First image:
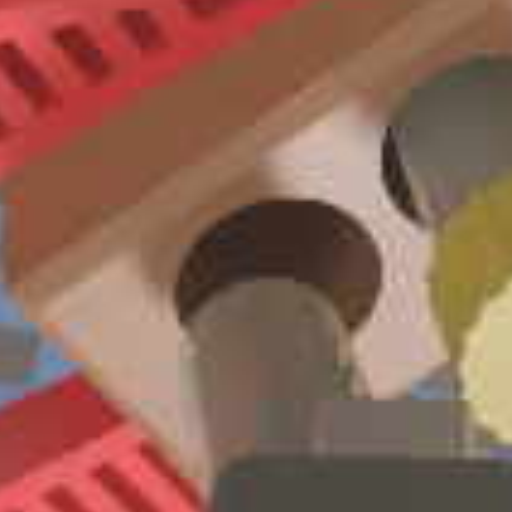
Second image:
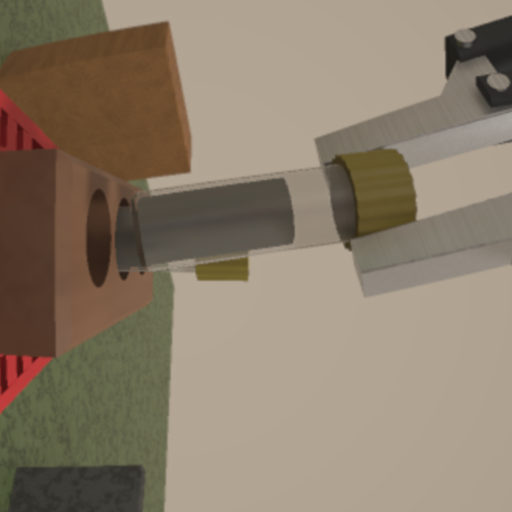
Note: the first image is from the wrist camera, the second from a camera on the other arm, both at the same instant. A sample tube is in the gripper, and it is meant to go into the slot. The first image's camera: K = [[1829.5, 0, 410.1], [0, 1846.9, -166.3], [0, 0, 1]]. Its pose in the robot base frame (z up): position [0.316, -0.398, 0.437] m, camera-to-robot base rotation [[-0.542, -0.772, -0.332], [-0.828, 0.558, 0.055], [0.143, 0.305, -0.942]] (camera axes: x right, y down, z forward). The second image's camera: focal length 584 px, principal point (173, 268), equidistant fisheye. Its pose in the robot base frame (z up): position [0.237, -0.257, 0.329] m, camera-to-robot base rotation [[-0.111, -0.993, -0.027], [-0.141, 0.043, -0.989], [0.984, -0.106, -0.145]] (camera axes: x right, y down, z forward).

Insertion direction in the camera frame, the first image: [-0.21, -0.39, 0.90]
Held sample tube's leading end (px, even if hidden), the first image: (261, 352)
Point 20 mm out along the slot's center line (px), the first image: (319, 451)
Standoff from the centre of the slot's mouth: 7 mm
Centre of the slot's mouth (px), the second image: (99, 238)
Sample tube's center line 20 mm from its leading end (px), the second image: (251, 215)
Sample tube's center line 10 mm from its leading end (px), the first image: (280, 416)

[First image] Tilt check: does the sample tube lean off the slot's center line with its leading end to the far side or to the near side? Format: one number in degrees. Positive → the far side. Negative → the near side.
11
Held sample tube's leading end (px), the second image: (137, 232)
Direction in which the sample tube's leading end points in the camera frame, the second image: [-0.99, 0.15, 0.03]
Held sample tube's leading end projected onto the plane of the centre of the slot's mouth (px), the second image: (96, 232)
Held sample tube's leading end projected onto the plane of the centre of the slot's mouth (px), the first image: (249, 295)
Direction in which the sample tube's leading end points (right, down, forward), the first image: [-0.22, -0.21, 0.95]
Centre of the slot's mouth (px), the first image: (279, 286)
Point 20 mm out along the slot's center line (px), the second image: (210, 238)

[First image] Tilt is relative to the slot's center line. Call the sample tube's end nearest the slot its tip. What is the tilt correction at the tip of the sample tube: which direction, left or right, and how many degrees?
Right, 2°

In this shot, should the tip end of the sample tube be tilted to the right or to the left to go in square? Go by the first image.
It should be tilted to the right.
